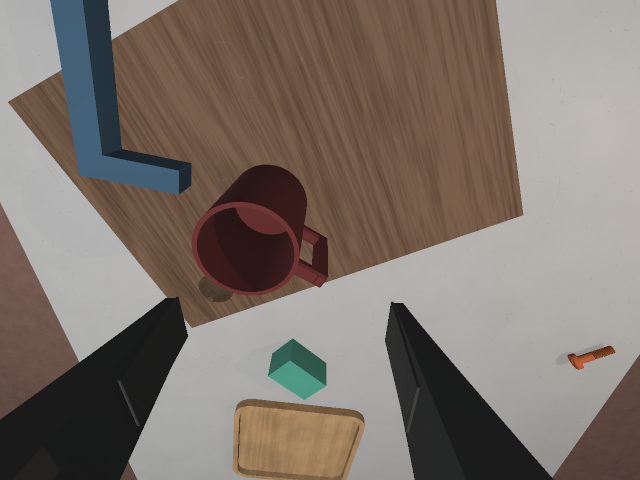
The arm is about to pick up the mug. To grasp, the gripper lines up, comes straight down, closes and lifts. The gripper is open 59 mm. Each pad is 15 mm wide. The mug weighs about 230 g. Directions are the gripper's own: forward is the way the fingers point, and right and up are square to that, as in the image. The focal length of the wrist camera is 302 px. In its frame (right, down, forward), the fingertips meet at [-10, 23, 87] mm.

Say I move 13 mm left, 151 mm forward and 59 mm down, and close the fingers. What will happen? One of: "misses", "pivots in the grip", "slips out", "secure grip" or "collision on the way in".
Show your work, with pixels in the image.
Open fingertips: [258, 245] and [330, 247]
Their height above the table: 66 mm
Way in: clear.
The fingers overlap it by 36 mm from their tips.
Width at the pads: 11 mm
Once gripped, the pads press on it about 10° from head-on.
Weight: about 230 g
Center of mass: [267, 223], 30 mm horizontally from the middle of where it's gripped
The pads can hold that.
Answer: secure grip

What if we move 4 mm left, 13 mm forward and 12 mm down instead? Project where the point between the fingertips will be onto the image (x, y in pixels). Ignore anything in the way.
[278, 320]

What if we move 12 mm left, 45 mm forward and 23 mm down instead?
[272, 289]

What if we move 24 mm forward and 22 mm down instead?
[294, 319]

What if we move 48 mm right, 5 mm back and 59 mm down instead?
[421, 454]
